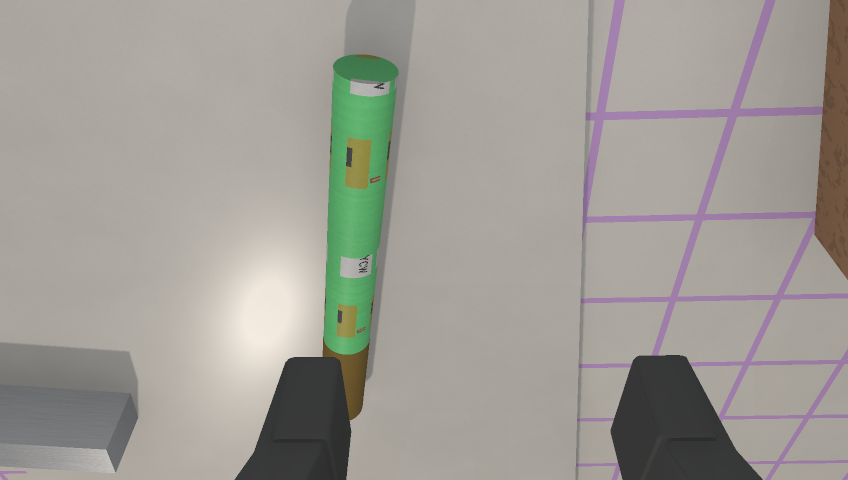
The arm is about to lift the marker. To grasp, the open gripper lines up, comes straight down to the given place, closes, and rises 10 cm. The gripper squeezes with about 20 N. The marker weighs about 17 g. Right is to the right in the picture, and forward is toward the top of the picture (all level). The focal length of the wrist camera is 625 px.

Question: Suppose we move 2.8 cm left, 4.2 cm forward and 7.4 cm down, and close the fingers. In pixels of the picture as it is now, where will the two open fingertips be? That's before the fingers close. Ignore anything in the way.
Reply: [243, 32] and [464, 30]

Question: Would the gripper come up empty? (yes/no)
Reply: no

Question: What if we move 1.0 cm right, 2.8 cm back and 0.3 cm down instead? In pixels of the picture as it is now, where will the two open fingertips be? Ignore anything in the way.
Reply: [401, 458] and [634, 457]

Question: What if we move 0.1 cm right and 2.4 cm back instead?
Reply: [362, 462] and [604, 461]

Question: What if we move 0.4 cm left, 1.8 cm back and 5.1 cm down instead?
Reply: [355, 279] and [548, 278]
